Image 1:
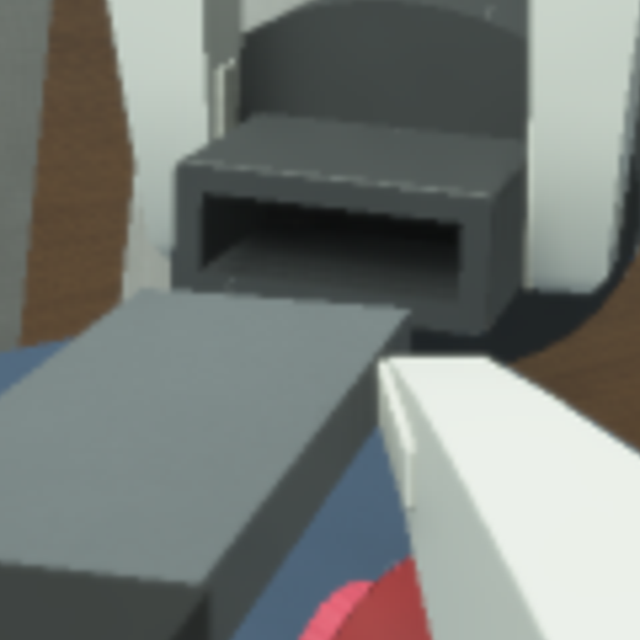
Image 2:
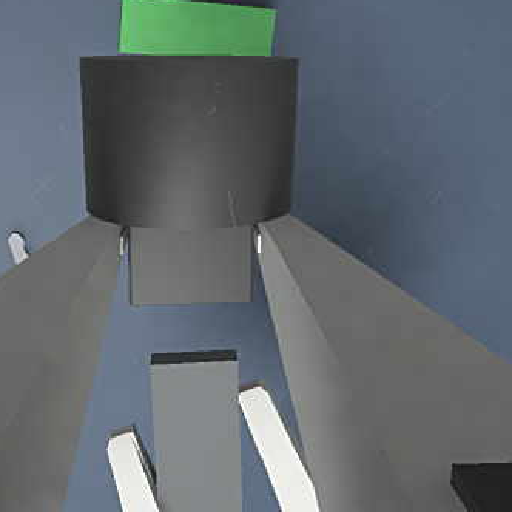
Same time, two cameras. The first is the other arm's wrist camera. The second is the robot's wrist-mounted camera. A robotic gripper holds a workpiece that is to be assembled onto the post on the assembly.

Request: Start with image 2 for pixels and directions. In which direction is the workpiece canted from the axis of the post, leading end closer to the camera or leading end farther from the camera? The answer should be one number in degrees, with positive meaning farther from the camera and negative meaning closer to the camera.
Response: 1
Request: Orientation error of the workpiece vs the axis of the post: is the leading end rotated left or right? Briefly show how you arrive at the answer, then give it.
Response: Leading end at (190,292)
50 mm back along its center line: (190,95)
If it were straight, that would be at (182,94)
The difference has a component of 8.3 px right
At about 4.21 px/mm, that's 8.3 / 4.21 = 2.0 mm
Its back end leans asin(2.0 / 50) = 2° that way, so its leading end points left
Answer: Left
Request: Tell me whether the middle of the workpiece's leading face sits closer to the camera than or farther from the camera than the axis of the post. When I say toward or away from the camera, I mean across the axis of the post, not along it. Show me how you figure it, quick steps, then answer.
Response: Image 2: leading end at (190,292), post at (194,357)
Image 1: leading end at (328,248), post at (273,332)
Let g be the gap along the axis, d the offset away from image 2's camera, and s the offset to the right in image 2
s ≈ -0.2 mm
In image 2 it looks 15.3 mm out along the axis: 0.87 g + 0.49 d = 15.3
In image 1 it looks 8.8 mm out along the axis: 0.38 g - 0.7 d + 0.61 s = 8.8
Solving: g = 19.0 mm, d = -2.4 mm
Answer: Closer
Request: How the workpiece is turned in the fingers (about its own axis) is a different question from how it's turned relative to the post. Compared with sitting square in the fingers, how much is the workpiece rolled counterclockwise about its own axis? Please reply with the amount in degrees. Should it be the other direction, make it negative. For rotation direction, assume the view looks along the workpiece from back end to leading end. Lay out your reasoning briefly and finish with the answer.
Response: Across its leading end, its midline runs from (130,294) to (249,291)
Square in the fingers, that would run from (130,293) to (249,292)
So it's rolled about 2° counterclockwise
Answer: 2
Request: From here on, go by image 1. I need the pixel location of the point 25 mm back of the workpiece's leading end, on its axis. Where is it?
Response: (396,187)
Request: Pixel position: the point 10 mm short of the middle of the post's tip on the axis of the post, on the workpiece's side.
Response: (304,301)
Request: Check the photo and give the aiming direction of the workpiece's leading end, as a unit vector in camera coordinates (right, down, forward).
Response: [-0.28, 0.18, -0.94]
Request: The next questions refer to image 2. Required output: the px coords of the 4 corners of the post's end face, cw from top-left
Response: (151,353), (236,349), (237,360), (150,365)
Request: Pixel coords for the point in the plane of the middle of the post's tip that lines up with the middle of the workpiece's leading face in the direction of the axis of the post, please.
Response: (193,362)
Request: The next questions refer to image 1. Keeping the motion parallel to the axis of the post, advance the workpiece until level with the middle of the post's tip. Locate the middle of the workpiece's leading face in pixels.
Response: (272,302)
